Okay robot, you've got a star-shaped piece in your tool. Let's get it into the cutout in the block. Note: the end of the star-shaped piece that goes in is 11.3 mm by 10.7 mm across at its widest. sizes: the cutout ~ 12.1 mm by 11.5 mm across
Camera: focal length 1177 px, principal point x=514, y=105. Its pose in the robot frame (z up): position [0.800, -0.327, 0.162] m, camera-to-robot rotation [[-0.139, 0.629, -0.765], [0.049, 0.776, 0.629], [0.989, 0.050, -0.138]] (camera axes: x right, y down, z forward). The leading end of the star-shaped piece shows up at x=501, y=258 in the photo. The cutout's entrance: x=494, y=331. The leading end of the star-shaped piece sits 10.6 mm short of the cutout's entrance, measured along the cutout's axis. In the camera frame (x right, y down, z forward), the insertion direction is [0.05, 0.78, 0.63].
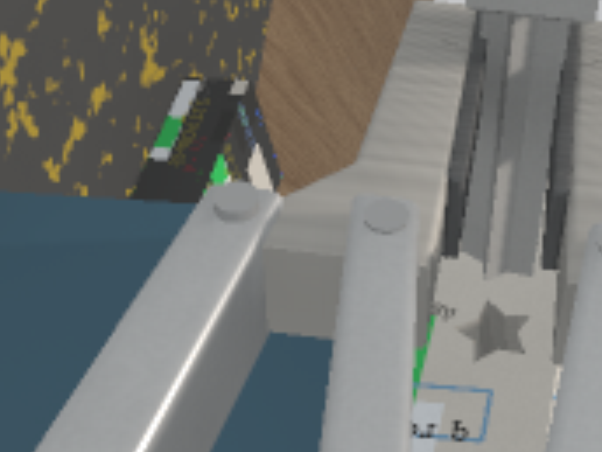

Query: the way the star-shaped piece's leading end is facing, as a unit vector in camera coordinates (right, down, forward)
[-0.09, 0.77, 0.63]
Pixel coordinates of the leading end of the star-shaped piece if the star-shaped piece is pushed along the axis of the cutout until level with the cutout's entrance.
x=505, y=307
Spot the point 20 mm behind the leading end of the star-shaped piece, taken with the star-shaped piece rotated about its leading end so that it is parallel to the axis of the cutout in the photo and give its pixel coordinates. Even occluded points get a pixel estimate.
x=492, y=155
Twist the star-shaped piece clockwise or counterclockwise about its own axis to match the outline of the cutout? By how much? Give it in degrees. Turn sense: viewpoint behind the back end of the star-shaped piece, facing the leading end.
4° clockwise
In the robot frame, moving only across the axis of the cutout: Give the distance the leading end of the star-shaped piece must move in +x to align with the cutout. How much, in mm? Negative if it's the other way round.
4.8
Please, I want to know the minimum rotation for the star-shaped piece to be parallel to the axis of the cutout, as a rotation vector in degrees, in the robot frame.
[8, 0, 1]
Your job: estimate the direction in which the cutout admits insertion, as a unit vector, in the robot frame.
[0.00, 1.00, 0.00]
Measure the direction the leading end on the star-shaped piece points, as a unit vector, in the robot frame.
[0.02, 0.99, -0.14]
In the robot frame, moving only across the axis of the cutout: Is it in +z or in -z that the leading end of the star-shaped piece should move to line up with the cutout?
-z
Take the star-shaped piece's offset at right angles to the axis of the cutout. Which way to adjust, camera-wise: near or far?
Near.
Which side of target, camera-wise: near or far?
Far.
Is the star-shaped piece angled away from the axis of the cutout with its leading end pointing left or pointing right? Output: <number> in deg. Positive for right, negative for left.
-8
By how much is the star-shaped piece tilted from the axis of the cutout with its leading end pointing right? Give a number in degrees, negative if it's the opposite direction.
-8
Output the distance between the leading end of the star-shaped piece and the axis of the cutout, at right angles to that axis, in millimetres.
4.9
